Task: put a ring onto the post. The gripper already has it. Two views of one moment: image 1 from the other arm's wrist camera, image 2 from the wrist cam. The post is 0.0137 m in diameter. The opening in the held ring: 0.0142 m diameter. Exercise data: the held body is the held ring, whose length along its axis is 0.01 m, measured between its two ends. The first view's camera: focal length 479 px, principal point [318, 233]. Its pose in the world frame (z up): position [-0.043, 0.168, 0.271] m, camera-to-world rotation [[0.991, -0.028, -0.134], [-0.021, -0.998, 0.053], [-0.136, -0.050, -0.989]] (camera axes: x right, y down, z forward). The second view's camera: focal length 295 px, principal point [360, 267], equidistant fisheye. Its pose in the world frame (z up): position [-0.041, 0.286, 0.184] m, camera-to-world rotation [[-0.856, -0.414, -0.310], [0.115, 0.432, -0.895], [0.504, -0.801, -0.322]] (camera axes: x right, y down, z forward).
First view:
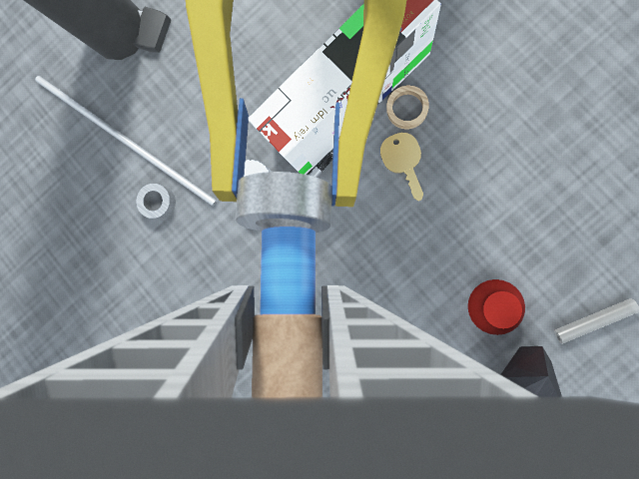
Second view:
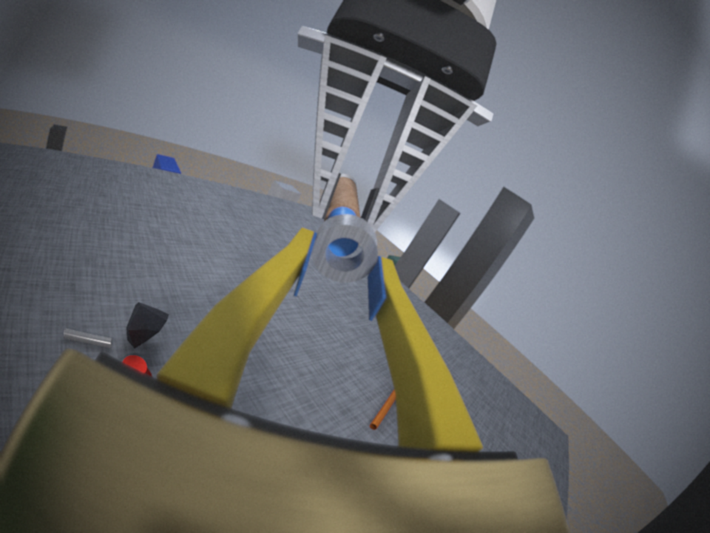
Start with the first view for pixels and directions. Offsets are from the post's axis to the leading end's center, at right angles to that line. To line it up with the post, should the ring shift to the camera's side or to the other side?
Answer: the other side
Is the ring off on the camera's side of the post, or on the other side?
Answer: the camera's side
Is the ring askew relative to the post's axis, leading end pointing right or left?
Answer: left
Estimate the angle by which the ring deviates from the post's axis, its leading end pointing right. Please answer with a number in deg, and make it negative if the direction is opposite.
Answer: -3
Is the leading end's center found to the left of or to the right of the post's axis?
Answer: left
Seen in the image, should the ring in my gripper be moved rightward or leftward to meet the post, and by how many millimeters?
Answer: Rightward, 1.4 mm
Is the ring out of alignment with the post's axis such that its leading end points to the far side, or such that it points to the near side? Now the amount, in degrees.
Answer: 0 deg
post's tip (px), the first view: [288, 231]
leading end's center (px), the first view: [283, 224]
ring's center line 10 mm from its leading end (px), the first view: [285, 187]
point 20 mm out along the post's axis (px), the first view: [289, 157]
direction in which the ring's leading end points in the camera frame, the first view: [-0.04, 0.98, -0.19]
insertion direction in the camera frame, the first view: [0.00, 0.98, -0.19]
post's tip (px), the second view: [341, 241]
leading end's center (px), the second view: [345, 242]
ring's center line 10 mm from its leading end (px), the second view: [344, 255]
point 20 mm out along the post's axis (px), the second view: [341, 268]
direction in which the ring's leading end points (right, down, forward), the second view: [0.00, -0.53, 0.85]
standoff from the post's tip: 1.6 mm
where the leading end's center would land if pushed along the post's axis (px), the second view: [345, 240]
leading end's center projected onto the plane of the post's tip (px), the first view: [283, 231]
